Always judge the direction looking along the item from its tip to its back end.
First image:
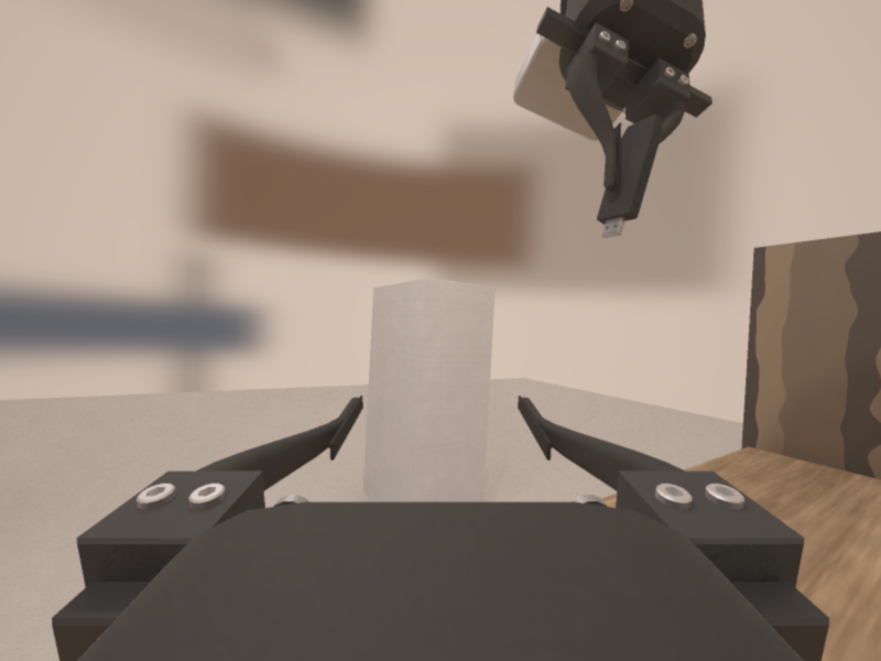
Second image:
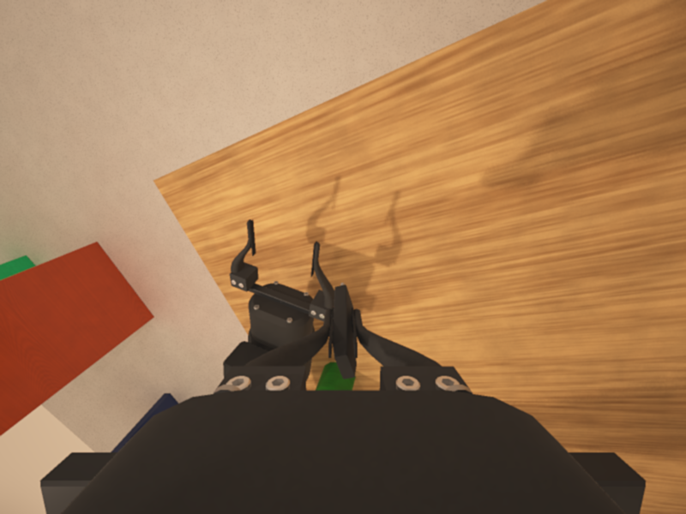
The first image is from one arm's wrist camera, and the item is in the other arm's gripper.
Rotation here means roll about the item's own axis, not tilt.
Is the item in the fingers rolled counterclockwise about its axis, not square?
No
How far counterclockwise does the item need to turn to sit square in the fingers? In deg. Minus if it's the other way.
+15
